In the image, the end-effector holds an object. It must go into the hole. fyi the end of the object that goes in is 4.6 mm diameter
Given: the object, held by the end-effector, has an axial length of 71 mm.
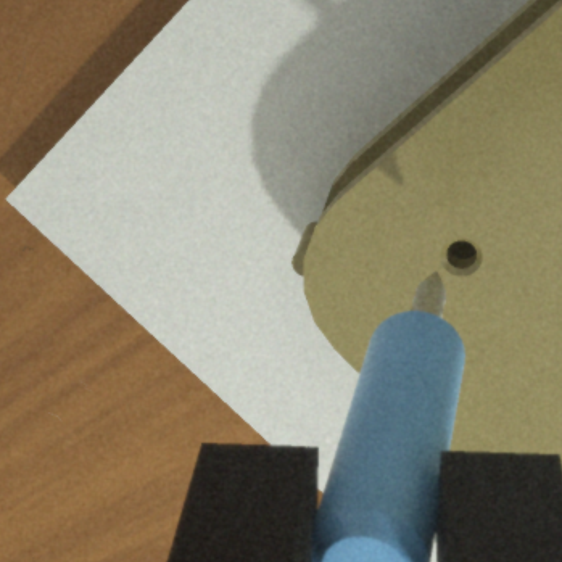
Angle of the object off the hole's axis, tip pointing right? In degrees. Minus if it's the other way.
1

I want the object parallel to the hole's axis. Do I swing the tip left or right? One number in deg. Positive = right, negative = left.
-1

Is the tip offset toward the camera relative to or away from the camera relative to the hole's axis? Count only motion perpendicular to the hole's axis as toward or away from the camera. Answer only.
toward

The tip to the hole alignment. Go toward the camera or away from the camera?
away

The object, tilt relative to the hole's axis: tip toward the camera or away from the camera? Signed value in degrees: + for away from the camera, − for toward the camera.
0

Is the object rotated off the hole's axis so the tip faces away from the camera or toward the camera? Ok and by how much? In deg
0°
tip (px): (435, 273)
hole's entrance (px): (461, 257)
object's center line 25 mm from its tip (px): (416, 354)
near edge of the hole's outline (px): (463, 243)
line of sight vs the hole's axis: 26°
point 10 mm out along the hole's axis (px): (456, 285)
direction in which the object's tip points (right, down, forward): [0.18, -0.58, 0.80]
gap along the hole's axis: 0.0116 m
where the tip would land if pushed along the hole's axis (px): (442, 240)
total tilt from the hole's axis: 1°
